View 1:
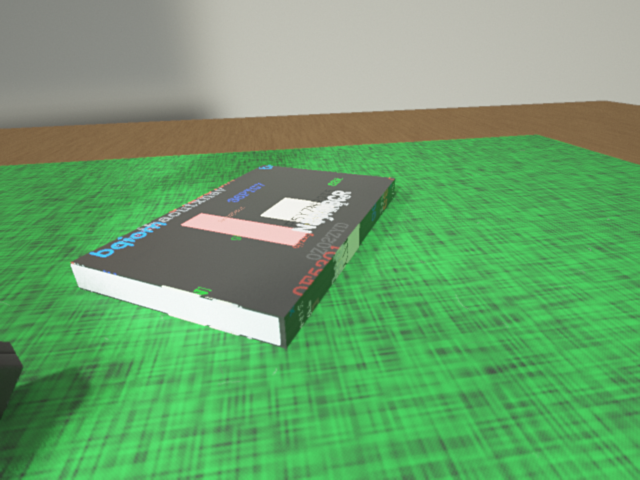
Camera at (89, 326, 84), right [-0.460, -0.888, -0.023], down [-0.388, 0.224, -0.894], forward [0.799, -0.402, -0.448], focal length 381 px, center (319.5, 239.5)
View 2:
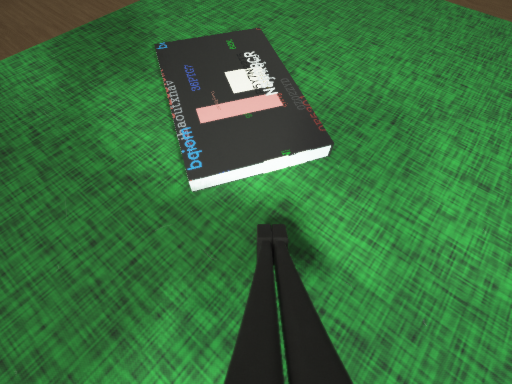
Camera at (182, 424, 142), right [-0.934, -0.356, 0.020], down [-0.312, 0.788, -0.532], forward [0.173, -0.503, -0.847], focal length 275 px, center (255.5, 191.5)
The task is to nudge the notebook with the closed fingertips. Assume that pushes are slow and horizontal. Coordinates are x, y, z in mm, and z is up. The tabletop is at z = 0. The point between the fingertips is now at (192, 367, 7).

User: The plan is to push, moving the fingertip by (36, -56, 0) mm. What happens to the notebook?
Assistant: It slides along with almost no turn.

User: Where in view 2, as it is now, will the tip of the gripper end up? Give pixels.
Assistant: (247, 143)

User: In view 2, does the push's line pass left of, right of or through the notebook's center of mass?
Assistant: Through it

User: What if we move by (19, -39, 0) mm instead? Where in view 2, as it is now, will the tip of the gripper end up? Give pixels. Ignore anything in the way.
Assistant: (262, 170)

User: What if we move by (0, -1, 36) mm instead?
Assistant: (276, 201)

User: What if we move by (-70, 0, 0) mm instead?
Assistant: (408, 286)

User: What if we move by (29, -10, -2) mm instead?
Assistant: (228, 205)
